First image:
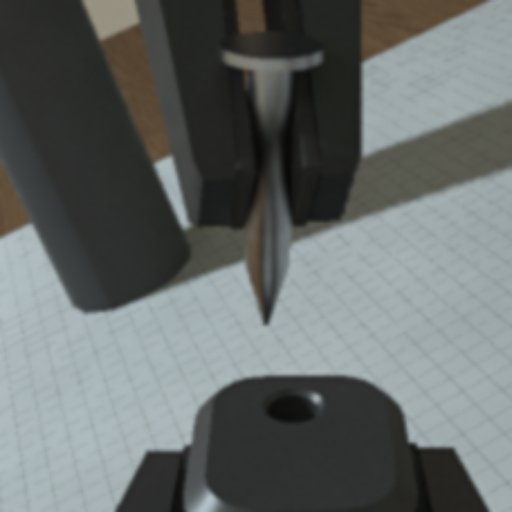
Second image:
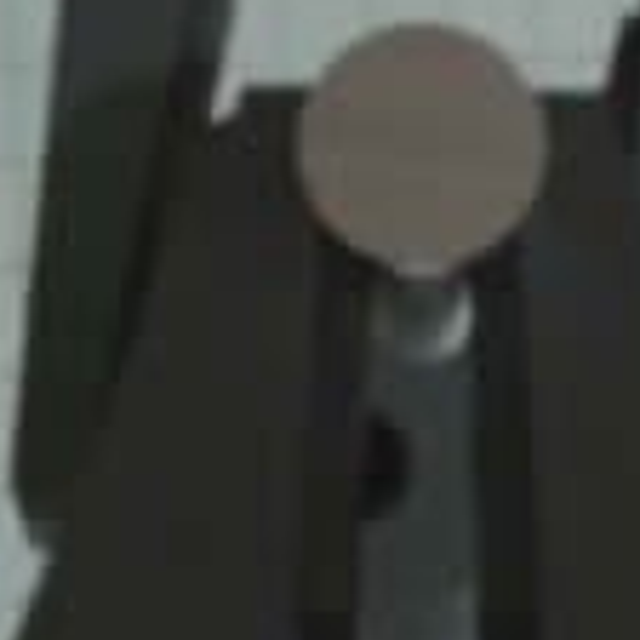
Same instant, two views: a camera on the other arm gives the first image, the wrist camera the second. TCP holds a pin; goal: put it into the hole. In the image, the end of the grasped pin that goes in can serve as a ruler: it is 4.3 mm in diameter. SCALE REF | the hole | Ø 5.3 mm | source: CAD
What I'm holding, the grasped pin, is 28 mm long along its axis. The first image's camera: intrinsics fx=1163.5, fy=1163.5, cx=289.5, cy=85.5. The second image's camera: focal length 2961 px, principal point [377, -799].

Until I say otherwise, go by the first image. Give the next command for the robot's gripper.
Tilt the pin's tail end 2 deg left, pivoting on its tip. Shift the pin 2.5 mm right and 2.4 mm to the far side. Then slide it straight in.
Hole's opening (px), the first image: [293, 405]
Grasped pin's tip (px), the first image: [266, 324]
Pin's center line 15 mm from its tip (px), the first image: [269, 181]
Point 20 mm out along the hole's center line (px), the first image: [290, 225]
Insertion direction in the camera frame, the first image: [0.01, 0.95, 0.30]
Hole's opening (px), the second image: [350, 460]
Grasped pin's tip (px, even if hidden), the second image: [419, 356]
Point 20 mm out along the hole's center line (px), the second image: [361, 343]
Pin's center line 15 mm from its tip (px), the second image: [420, 251]
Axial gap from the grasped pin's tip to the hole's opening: 10.7 mm
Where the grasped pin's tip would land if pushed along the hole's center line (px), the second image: [410, 417]
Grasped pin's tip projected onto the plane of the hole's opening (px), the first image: [268, 419]
